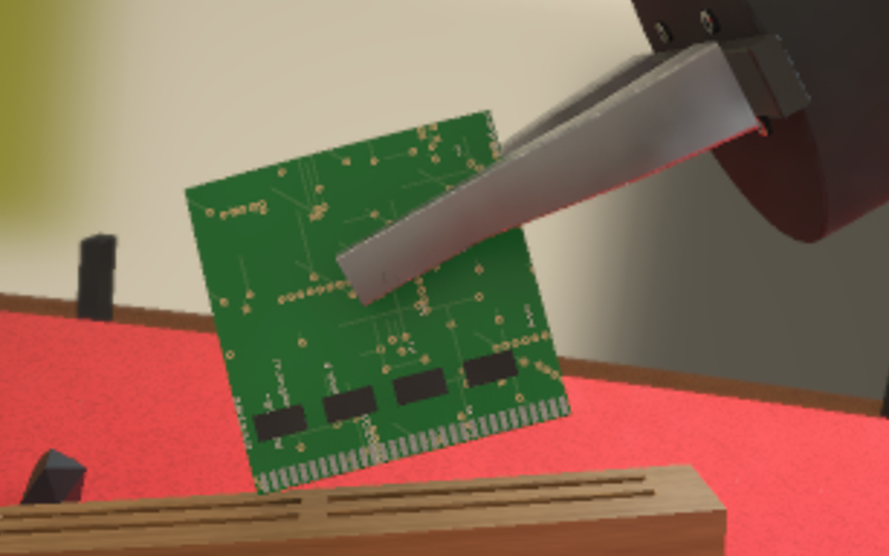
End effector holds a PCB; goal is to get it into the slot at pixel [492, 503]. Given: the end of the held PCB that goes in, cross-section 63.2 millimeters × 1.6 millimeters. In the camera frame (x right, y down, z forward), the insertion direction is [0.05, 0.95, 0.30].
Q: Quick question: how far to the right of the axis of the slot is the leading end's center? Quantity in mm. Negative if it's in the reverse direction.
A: -14.6

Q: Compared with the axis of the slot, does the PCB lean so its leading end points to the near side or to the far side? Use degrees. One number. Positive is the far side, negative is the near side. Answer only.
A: -18

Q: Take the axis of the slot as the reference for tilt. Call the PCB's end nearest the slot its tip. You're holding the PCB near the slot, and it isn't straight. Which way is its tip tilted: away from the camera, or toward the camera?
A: toward

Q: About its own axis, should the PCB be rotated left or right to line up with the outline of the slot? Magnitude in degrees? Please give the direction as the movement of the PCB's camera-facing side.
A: 0°

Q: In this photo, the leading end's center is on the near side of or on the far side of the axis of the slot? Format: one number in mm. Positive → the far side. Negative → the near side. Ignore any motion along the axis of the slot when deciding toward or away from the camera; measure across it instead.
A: +2.1

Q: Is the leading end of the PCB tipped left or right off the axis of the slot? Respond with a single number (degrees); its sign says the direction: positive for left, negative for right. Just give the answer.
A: -12

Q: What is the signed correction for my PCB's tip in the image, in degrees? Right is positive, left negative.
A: -12°

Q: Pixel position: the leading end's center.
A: (414, 455)

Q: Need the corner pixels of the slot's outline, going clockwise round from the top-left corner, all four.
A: (326, 511), (652, 490), (655, 495), (326, 516)

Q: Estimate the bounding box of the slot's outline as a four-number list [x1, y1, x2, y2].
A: [326, 490, 655, 516]

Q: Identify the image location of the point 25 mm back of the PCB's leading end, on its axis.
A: (382, 331)

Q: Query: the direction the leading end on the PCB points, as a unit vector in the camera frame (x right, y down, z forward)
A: [0.25, 0.97, -0.01]

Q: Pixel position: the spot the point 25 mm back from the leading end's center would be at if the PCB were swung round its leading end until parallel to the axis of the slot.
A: (407, 329)

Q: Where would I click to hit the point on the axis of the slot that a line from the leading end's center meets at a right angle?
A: (490, 455)

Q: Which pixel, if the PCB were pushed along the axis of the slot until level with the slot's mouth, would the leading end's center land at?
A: (417, 503)

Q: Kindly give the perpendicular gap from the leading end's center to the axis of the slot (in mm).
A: 14.7
